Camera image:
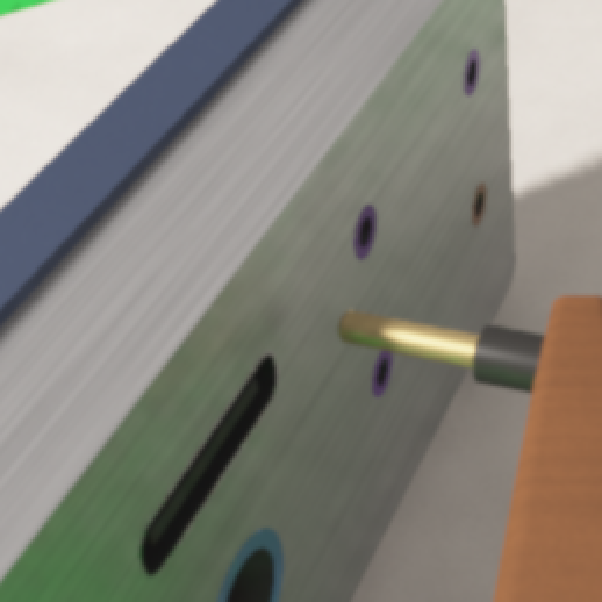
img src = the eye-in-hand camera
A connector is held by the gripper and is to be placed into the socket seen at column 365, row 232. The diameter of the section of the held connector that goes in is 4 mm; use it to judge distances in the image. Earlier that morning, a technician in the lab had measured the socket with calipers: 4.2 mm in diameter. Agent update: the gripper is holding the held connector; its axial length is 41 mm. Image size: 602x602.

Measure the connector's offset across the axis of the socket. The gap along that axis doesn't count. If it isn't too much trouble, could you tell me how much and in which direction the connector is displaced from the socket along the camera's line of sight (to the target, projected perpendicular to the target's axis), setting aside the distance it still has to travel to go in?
14.9 mm toward the camera
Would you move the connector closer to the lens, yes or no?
No
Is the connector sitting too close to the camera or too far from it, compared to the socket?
Too close
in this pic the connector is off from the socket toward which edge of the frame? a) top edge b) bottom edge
b
